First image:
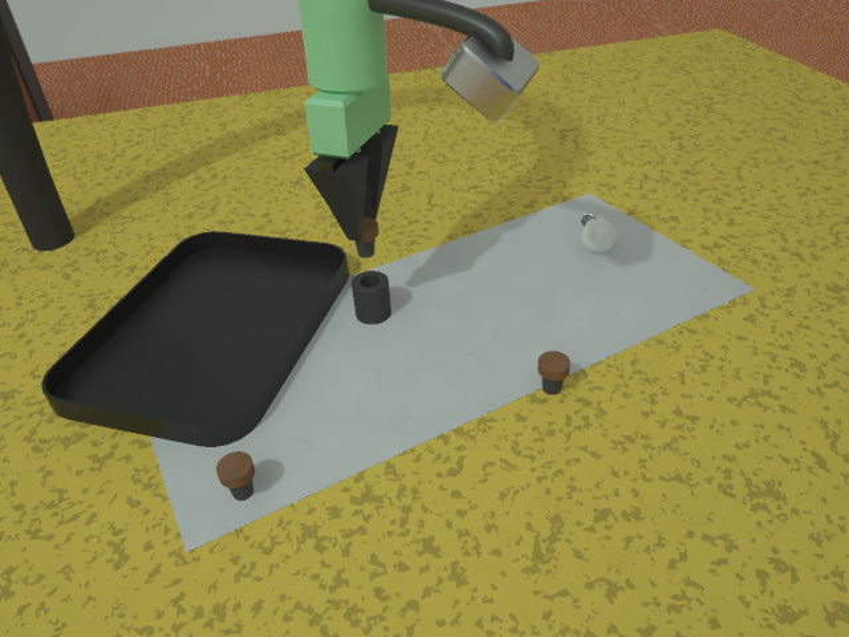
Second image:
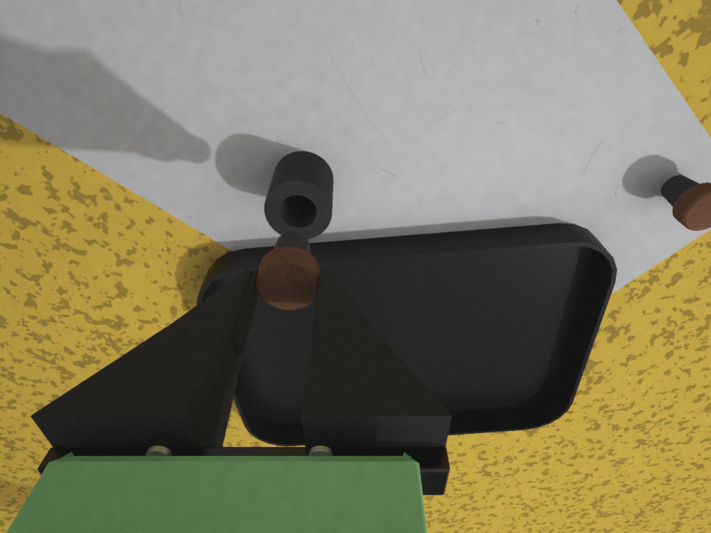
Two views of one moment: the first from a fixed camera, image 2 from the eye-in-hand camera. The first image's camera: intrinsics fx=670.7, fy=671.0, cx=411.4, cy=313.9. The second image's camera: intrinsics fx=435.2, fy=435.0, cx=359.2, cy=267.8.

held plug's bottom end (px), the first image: (366, 253)
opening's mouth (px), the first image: (369, 281)
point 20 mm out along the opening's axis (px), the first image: (367, 260)
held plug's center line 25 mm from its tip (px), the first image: (363, 226)
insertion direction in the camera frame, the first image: [0.06, 0.79, 0.61]
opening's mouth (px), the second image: (298, 211)
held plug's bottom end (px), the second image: (293, 246)
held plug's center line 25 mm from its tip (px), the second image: (288, 283)
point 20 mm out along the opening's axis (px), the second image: (294, 235)
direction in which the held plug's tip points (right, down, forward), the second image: [-0.06, -0.57, 0.82]
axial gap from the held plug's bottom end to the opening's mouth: 27 mm
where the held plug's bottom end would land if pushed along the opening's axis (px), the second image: (298, 211)
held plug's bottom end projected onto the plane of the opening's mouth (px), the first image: (369, 281)

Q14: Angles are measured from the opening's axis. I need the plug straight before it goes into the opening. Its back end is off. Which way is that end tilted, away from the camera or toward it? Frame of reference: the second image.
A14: Toward the camera.

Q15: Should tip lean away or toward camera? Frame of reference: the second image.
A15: toward

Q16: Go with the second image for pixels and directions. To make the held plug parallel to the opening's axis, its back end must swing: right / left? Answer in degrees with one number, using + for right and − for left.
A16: -1.2

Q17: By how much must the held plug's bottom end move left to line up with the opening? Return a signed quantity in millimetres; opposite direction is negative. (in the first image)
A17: 0
